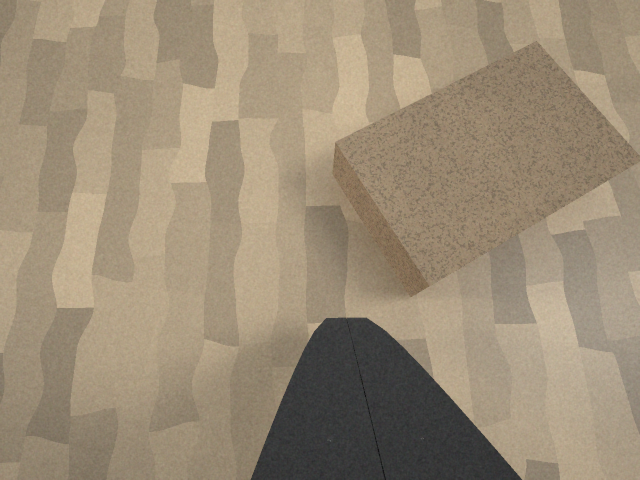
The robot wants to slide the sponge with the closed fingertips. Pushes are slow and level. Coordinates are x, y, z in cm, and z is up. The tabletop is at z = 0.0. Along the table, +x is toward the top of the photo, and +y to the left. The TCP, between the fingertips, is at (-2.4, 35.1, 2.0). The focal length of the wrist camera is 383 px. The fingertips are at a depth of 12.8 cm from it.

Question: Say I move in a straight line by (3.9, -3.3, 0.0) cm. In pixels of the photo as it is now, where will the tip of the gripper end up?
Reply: (434, 216)

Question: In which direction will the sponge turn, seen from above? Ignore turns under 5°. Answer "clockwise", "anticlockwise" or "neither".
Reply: neither
